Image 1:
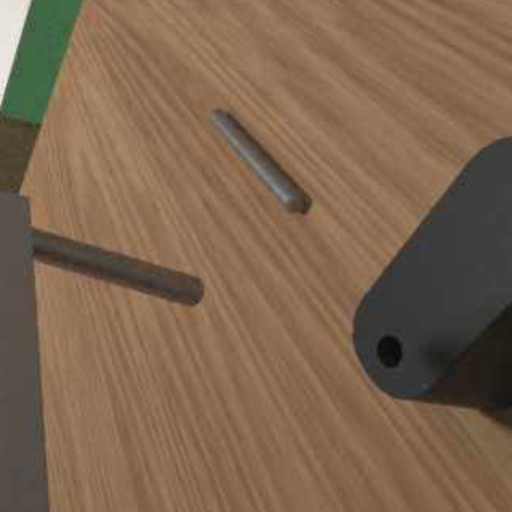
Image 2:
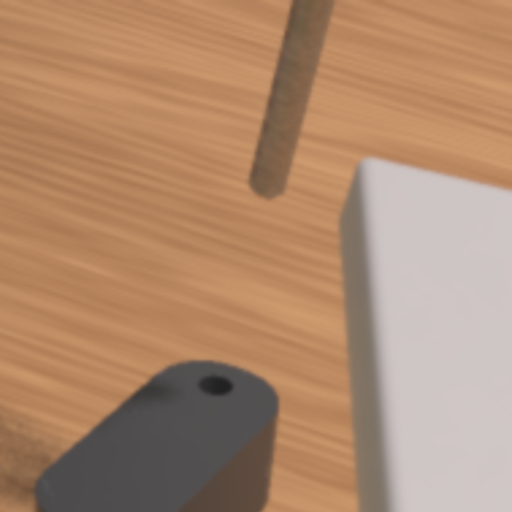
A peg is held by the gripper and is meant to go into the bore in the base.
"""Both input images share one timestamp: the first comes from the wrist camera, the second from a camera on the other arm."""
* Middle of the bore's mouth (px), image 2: (215, 385)
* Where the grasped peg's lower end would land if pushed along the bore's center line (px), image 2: (244, 402)
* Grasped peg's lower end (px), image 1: (198, 293)
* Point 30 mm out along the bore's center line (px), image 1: (262, 332)

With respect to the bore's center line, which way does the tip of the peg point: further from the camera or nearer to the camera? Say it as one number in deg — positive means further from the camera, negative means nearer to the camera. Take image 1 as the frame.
-5.5

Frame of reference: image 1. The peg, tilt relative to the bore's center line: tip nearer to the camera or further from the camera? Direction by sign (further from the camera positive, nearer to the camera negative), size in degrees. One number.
-5.5
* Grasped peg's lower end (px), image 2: (265, 190)

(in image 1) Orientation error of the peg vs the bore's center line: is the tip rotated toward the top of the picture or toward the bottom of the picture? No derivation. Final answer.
Down

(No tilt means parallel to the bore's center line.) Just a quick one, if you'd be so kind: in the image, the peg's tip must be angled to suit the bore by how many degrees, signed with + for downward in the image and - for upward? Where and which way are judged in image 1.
-7.7°

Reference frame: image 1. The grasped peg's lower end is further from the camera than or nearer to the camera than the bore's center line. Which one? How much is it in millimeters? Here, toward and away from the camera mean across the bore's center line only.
4.0 mm further

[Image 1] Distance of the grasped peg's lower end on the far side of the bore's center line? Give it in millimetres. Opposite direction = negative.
+4.0
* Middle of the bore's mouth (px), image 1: (389, 351)
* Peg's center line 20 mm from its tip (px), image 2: (291, 86)
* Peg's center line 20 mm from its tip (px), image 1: (107, 266)
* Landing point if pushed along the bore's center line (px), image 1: (376, 321)
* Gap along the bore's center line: 42.6 mm

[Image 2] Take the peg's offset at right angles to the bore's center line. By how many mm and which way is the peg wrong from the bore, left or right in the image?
5.5 mm right
